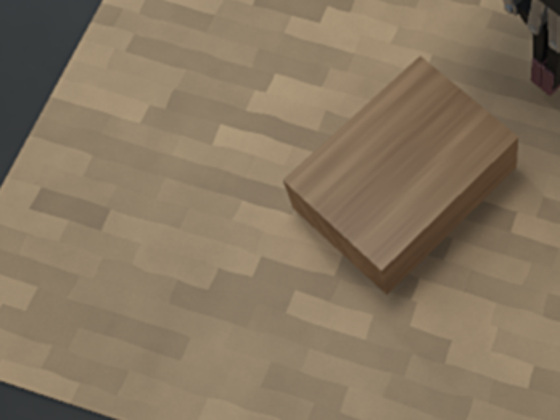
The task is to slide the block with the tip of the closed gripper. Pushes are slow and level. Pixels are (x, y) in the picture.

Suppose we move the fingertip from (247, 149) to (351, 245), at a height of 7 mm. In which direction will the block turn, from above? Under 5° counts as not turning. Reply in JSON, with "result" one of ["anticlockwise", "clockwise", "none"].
{"result": "anticlockwise"}
